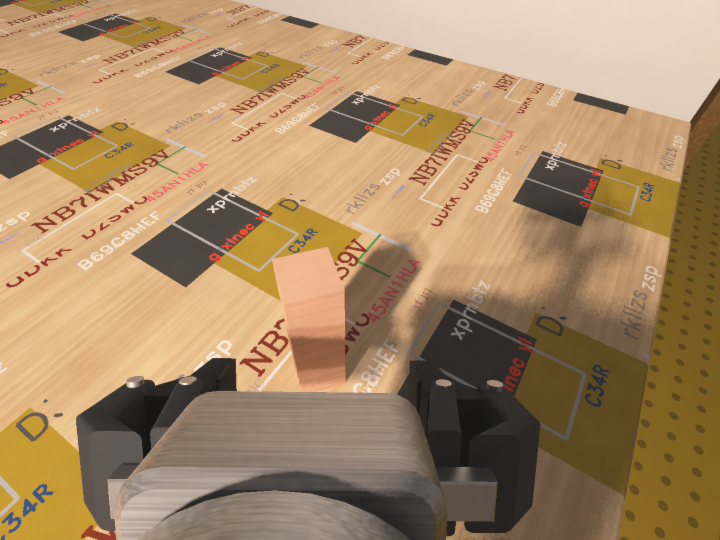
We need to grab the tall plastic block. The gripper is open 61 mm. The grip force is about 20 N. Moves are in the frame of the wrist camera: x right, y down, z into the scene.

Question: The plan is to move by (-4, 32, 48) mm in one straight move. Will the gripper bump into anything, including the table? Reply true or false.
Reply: false

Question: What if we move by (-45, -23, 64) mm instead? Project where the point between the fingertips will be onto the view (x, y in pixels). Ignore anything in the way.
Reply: (247, 307)

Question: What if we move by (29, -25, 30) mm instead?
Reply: (396, 309)

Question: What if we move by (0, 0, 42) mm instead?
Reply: (331, 361)

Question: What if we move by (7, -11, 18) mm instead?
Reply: (344, 348)

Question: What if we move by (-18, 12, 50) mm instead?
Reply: (295, 382)

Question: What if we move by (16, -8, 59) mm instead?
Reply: (366, 337)

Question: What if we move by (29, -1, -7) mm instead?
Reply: (405, 390)
